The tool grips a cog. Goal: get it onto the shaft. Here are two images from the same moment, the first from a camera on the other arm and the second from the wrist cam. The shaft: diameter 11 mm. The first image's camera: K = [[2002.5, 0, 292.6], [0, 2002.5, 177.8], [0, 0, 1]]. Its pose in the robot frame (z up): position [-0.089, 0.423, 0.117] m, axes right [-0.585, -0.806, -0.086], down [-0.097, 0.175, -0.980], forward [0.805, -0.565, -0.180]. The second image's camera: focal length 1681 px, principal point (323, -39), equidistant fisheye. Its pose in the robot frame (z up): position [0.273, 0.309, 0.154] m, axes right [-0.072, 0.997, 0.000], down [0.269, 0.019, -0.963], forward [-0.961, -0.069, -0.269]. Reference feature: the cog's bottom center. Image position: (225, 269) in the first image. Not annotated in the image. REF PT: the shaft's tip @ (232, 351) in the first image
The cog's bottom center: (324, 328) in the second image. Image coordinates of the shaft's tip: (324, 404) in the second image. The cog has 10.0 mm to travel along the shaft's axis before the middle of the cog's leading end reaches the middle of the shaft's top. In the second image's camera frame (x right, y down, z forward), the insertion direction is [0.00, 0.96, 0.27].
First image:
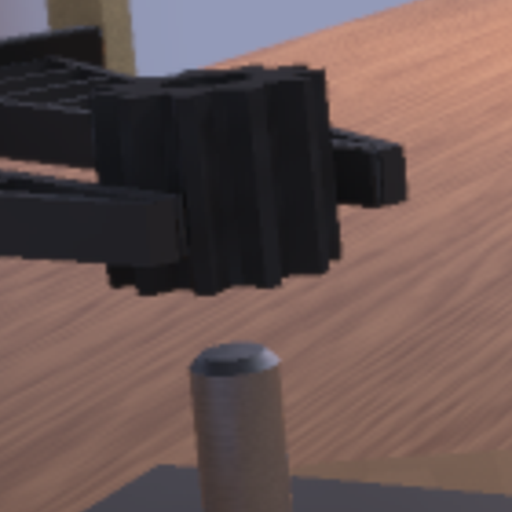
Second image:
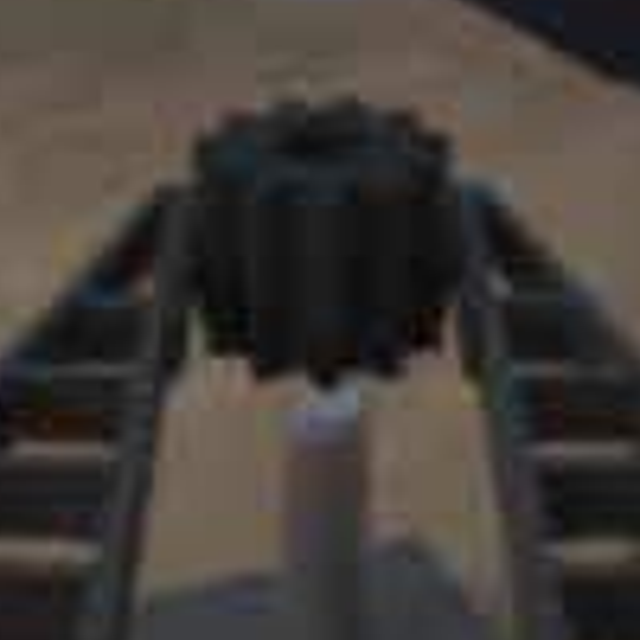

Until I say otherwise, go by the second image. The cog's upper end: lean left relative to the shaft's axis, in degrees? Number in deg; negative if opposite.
0

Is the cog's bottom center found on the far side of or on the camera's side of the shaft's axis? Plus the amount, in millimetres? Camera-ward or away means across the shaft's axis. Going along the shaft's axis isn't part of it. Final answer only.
0.0 mm
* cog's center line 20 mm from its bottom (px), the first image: (208, 103)
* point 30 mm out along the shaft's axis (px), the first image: (209, 103)
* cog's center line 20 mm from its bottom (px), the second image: (322, 166)
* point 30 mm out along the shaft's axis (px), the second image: (324, 164)
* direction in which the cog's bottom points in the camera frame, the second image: [0.01, 0.96, 0.29]
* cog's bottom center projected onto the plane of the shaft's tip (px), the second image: (324, 404)
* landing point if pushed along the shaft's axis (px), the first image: (232, 350)
